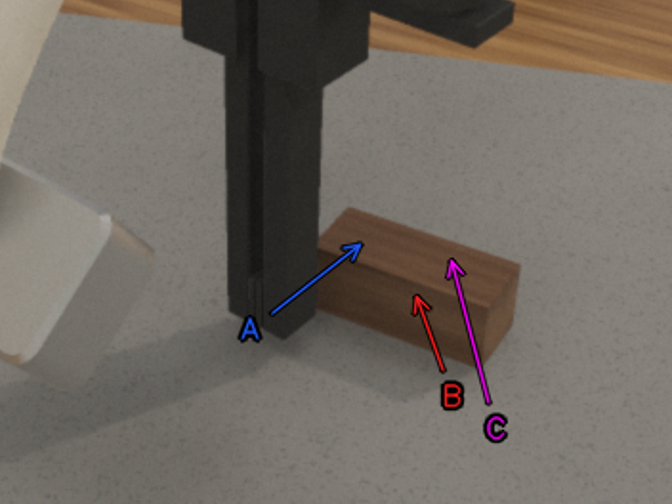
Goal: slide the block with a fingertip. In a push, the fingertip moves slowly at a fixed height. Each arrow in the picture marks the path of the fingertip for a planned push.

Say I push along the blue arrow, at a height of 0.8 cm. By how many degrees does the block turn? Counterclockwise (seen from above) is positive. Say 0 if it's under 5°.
-48
